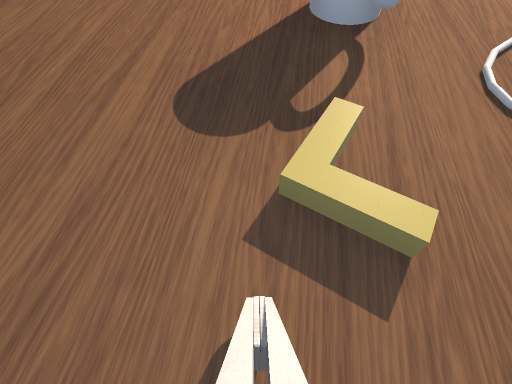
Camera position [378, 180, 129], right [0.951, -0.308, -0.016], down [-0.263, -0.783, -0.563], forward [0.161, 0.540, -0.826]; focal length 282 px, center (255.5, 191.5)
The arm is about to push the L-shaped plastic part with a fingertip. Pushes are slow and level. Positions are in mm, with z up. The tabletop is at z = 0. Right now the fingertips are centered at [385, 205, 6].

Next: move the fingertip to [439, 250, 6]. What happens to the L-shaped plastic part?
It slides along with almost no turn.

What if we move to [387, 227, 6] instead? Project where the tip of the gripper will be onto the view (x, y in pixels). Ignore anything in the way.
[248, 257]

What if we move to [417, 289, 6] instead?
[264, 146]
